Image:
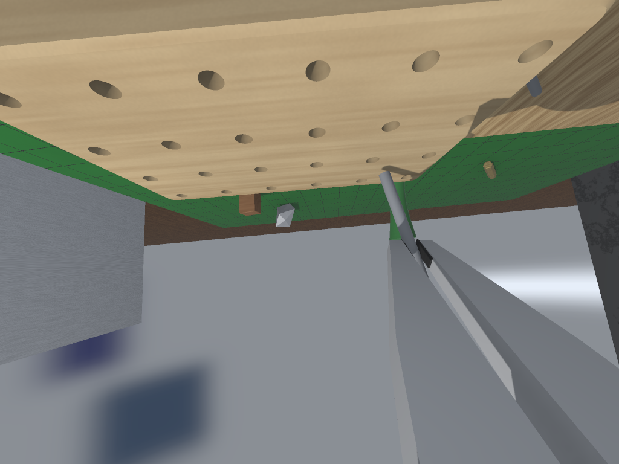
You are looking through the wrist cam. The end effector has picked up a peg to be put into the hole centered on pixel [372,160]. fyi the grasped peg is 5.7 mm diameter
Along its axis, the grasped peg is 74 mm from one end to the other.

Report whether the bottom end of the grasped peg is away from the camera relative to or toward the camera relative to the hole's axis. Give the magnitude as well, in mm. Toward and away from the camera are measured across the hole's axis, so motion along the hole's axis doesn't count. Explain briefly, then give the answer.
Tip at x=384, y=173, hole at x=372, y=160
Gap along the axis ≈ 4.1 mm
Pushed straight in, it lands at x=383, y=166
Its miss has a component of 8.0 px away from the camera
Scale that way ≈ 0.78 px/mm
Offset = 8.0 / 0.78 = 10.3 mm
So: Away, 10.3 mm
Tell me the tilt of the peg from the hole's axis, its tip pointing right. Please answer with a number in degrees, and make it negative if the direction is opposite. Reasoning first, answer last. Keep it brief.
Tip at x=384, y=173
30 mm back along its center line: x=403, y=227
If it were straight, that would be at x=391, y=229
The difference has a component of 12.5 px right
At about 2.1 px/mm, that's 12.5 / 2.1 = 6.0 mm
Its back end leans asin(6.0 / 30) = 12° that way, so its tip points left
So: -12
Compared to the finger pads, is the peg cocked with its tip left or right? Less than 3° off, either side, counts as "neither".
Left
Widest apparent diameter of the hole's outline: 14 px
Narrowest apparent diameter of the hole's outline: 5 px
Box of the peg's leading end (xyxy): [378, 170, 389, 176]
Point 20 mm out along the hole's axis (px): x=377, y=199
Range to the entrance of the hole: 12.4 cm
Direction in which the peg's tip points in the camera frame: [-0.28, -0.95, 0.15]
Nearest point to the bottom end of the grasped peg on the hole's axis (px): x=373, y=168
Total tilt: 12°
